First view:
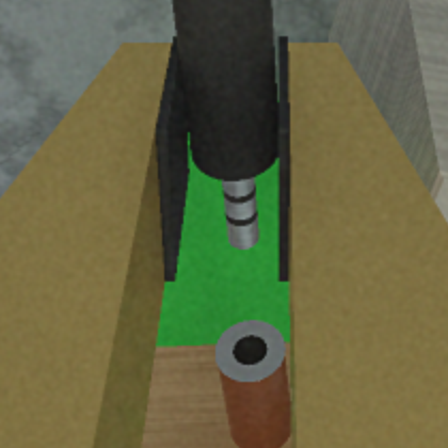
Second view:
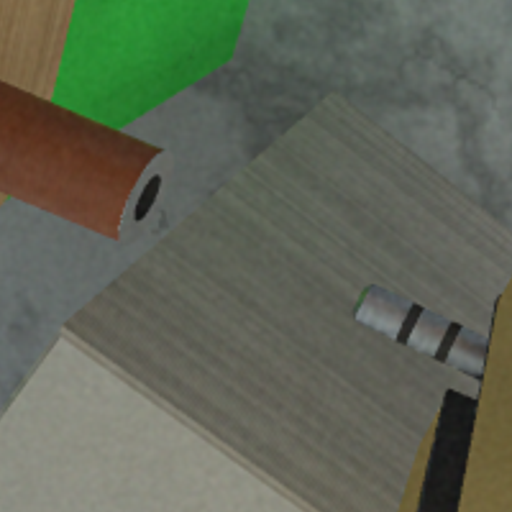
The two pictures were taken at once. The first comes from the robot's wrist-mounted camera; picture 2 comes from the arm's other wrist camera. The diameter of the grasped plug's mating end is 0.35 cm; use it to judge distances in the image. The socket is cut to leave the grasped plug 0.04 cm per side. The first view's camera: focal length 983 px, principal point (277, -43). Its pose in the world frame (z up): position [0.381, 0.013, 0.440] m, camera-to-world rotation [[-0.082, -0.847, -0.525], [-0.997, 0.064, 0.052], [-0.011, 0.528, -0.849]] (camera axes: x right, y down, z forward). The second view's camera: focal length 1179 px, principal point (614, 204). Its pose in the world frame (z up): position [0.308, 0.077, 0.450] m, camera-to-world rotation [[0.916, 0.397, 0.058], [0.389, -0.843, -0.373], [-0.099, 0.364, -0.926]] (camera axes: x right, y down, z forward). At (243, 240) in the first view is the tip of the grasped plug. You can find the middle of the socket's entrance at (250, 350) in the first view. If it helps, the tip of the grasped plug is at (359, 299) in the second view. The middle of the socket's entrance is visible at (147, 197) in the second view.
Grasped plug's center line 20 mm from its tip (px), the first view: (231, 104)
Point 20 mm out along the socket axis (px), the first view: (232, 235)
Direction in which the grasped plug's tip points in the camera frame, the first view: [0.04, 0.84, 0.55]
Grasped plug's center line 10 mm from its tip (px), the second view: (467, 351)
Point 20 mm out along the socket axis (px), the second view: (373, 293)
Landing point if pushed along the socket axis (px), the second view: (144, 209)
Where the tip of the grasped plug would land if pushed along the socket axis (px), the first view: (259, 349)

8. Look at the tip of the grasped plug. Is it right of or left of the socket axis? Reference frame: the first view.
Right

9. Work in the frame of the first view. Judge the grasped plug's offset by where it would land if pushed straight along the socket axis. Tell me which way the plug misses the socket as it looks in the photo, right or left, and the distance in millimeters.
Right, 1.1 millimeters

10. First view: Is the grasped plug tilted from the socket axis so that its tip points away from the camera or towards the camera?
Away

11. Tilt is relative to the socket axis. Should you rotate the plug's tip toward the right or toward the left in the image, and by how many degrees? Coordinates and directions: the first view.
Toward the right, 2°

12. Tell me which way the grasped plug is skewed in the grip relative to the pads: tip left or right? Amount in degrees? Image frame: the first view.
2° right
